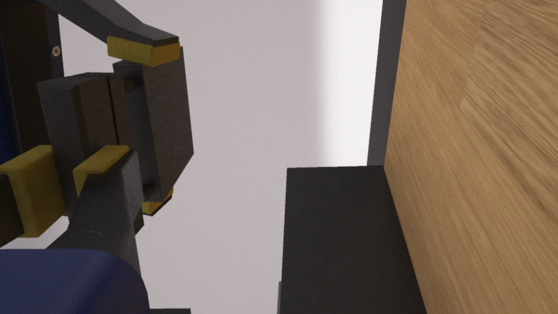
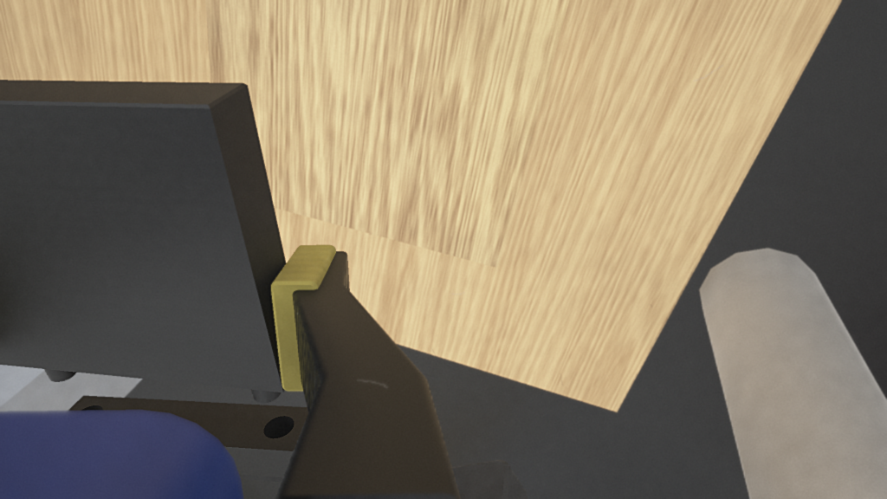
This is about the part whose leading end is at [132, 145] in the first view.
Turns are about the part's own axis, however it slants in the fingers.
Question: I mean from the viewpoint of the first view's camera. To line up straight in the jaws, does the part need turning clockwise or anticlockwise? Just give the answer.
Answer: clockwise
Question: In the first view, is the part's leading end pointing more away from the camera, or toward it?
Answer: toward
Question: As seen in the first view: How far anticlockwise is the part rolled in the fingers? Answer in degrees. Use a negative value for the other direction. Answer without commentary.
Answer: 10
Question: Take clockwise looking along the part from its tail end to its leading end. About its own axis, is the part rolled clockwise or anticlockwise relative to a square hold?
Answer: clockwise
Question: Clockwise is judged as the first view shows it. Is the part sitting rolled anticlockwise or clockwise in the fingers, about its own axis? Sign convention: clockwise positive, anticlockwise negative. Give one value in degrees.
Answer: -10
